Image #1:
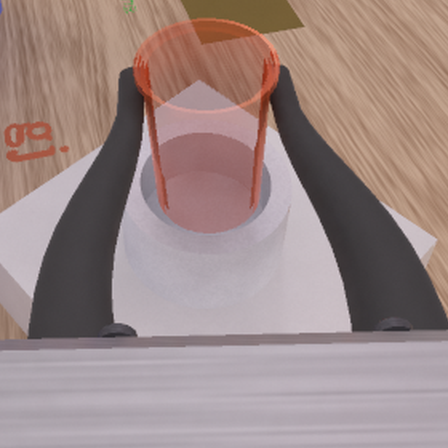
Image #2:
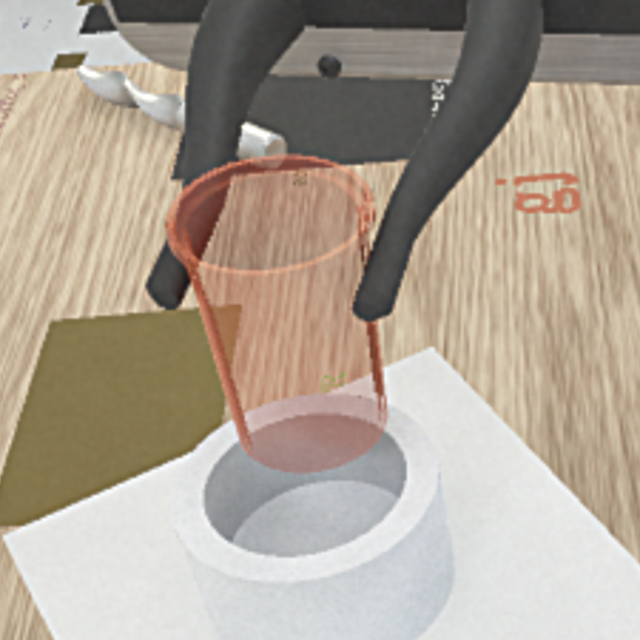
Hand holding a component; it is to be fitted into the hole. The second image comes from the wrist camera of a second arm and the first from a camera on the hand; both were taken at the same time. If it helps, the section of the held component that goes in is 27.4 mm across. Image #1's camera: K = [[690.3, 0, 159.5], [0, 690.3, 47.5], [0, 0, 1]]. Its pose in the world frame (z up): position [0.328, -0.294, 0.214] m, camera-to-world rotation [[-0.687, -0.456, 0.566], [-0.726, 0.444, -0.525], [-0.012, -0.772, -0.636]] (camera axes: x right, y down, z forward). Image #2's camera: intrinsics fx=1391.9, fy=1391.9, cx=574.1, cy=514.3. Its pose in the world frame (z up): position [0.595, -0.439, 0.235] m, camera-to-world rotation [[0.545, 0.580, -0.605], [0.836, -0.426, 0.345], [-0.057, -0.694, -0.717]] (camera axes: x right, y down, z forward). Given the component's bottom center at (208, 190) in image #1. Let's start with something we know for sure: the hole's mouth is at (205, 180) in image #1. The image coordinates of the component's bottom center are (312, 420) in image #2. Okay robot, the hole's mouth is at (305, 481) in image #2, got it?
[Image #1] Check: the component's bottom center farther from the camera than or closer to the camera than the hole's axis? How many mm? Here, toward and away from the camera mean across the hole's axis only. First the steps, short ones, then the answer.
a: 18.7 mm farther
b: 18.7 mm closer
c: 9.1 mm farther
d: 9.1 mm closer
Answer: Image #1: bottom at (208, 190), hole at (205, 180)
Image #2: bottom at (312, 420), hole at (305, 481)
Let g be the gap along the axis, d the offset away from image #1's camera, and s the offset to the right in image #1
s ≈ 1.0 mm
In image #1 it looks -2.6 mm out along the axis: 0.64 g + 0.77 d = -2.6
In image #2 it looks 10.5 mm out along the axis: 0.74 g - 0.56 d + 0.37 s = 10.5
Solving: g = 6.8 mm, d = -9.1 mm
Answer: d
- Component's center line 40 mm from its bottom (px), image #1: (206, 78)
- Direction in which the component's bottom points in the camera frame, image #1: [0.06, 0.77, 0.63]
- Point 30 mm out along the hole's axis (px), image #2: (270, 353)
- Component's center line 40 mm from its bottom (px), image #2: (275, 237)
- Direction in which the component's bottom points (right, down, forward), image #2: [0.01, 0.69, 0.73]
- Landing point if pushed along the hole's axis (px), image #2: (319, 447)
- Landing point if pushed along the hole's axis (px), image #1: (207, 206)
